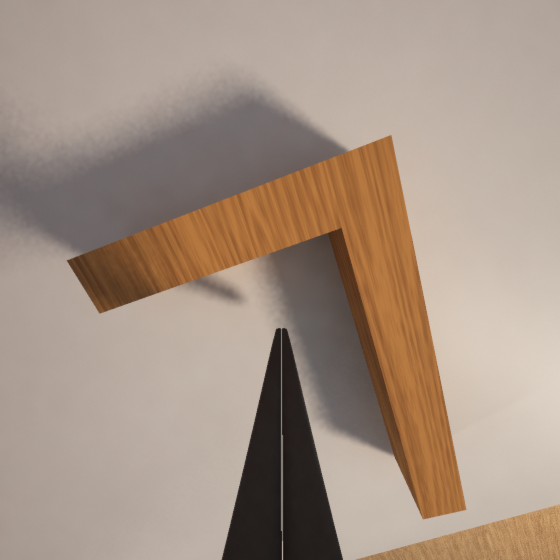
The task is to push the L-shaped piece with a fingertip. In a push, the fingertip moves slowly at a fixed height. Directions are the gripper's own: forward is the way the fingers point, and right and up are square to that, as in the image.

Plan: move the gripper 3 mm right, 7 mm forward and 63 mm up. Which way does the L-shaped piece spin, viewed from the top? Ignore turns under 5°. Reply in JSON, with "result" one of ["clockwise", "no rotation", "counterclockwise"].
{"result": "clockwise"}

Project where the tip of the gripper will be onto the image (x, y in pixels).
(290, 179)

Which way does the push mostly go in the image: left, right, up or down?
up

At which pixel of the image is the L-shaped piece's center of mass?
(336, 316)
